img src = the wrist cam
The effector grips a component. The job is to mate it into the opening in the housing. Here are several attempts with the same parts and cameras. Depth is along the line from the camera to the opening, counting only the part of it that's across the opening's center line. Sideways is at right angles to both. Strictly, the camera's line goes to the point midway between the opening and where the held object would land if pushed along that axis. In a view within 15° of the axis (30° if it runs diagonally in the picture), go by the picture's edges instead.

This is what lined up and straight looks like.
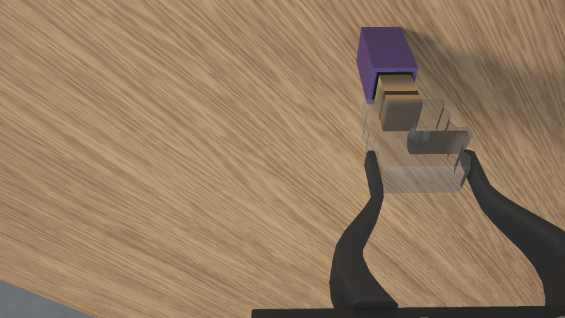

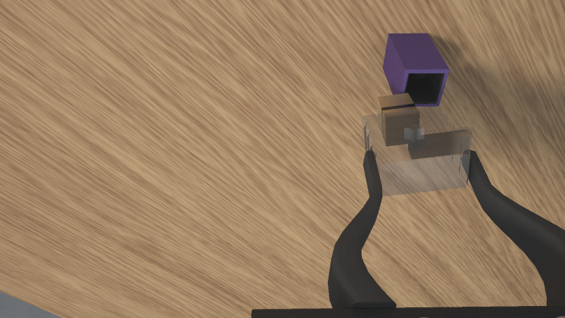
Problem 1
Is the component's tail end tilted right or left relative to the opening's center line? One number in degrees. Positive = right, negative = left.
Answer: 3
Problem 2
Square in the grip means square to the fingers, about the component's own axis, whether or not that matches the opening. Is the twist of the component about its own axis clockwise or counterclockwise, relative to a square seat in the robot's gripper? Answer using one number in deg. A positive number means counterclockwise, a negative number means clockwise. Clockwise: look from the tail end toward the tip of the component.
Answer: 9
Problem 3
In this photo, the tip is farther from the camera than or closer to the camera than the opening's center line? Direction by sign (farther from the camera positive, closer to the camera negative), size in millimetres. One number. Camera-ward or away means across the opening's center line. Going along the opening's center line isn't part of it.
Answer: 1.2
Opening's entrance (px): (422, 89)

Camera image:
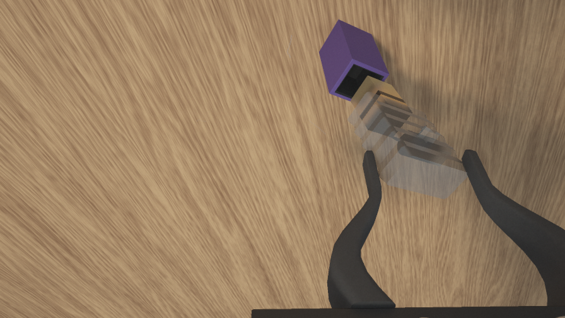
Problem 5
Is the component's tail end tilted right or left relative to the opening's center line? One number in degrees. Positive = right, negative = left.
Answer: 9
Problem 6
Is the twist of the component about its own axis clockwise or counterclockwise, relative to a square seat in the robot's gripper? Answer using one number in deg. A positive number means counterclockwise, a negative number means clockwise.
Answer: -28
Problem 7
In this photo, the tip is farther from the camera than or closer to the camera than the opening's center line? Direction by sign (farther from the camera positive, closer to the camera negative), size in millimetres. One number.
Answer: 4.3
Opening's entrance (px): (359, 84)

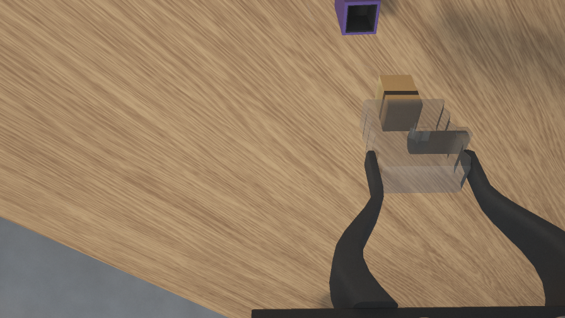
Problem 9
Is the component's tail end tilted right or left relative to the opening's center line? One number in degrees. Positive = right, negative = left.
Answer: -1
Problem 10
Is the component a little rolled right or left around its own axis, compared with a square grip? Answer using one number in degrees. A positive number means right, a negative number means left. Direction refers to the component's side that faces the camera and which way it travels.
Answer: 0
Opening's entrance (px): (361, 18)

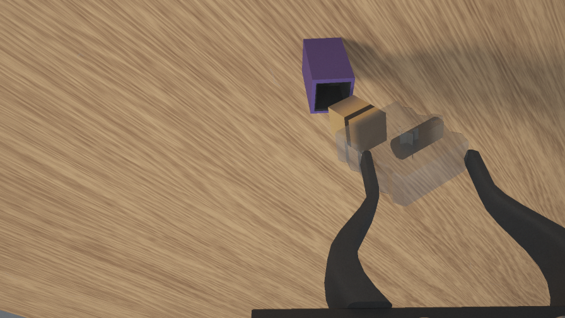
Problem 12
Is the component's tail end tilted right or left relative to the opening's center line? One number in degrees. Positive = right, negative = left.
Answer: 28
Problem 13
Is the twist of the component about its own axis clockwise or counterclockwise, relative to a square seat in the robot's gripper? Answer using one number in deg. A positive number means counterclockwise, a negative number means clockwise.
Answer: 12
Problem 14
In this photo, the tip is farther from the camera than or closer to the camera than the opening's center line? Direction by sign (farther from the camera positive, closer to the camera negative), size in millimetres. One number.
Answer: 0.9
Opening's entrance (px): (332, 96)

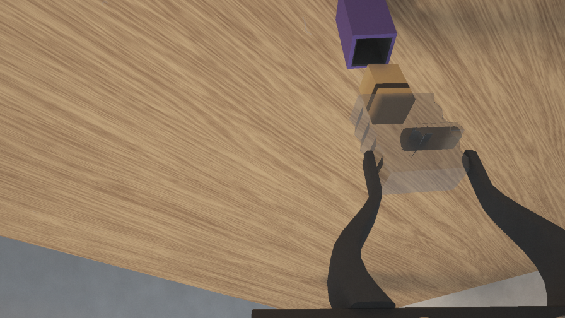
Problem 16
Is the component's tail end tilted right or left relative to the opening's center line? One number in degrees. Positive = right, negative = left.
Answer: 5
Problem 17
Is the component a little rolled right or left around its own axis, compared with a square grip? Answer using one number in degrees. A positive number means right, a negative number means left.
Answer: 7
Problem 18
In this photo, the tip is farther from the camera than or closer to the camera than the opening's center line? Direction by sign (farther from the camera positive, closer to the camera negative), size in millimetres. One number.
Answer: 0.2
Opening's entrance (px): (371, 52)

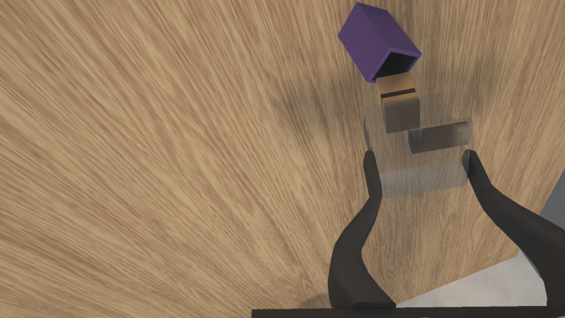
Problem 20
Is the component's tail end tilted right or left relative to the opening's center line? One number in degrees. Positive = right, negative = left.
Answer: -9
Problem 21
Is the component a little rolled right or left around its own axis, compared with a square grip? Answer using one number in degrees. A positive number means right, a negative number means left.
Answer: -13
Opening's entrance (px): (394, 68)

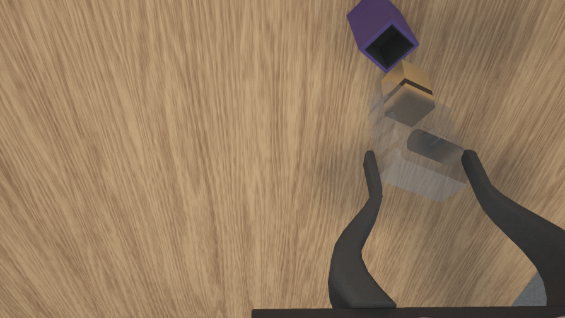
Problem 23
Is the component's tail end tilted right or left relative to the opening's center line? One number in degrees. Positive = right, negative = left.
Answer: -10
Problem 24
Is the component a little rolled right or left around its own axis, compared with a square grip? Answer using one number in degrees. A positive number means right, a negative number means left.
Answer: 27
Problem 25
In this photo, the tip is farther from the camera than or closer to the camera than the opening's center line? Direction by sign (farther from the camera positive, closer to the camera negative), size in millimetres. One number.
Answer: 6.7
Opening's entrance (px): (389, 47)
